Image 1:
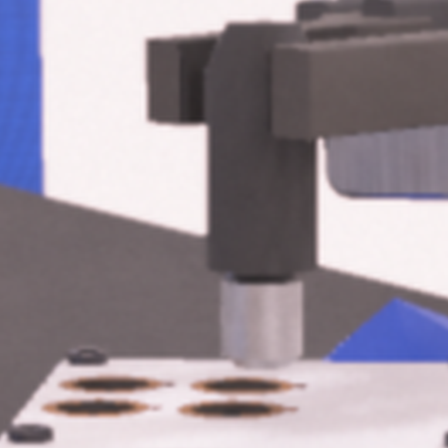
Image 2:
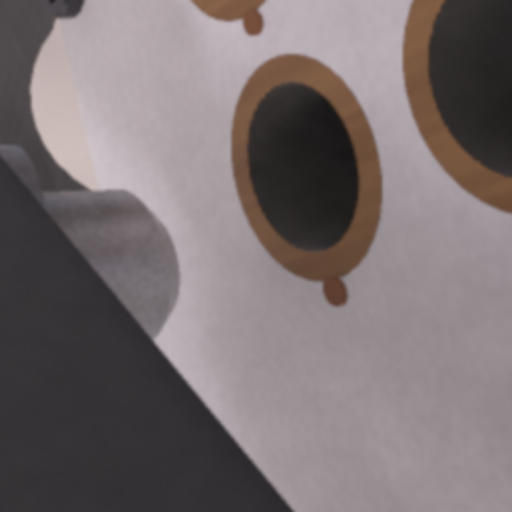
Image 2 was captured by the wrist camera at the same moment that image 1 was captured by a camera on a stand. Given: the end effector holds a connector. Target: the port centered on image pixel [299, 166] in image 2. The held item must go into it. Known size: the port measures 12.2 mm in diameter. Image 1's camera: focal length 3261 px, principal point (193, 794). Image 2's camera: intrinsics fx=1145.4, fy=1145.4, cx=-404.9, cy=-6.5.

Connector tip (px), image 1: (261, 365)
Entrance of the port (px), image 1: (231, 409)
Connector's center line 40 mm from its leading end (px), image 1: (262, 80)
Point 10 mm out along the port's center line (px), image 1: (231, 341)
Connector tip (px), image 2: (150, 264)
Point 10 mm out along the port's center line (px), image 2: (165, 171)
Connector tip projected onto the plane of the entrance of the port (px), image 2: (251, 259)
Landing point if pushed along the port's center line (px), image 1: (261, 420)

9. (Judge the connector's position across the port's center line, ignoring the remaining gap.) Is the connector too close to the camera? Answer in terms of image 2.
No.

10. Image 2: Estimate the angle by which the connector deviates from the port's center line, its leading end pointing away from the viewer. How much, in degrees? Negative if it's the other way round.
0

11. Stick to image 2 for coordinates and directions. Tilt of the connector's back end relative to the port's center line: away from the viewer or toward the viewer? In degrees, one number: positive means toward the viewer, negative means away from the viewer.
0

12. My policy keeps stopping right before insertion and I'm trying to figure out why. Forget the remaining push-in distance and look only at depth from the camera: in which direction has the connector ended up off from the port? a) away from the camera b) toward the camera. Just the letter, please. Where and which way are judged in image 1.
b

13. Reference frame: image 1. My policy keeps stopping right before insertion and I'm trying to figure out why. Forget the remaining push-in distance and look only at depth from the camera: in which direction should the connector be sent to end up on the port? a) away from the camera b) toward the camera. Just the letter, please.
a
